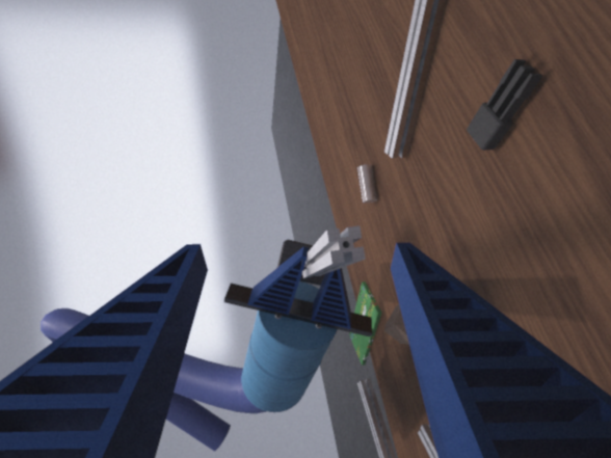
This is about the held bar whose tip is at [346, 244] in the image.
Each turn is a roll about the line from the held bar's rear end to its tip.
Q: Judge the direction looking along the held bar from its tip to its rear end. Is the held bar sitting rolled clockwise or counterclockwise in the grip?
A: counterclockwise
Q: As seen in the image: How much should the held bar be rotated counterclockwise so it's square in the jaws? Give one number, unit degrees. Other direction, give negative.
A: -22
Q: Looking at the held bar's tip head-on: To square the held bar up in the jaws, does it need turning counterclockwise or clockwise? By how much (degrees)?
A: clockwise, 22 deg
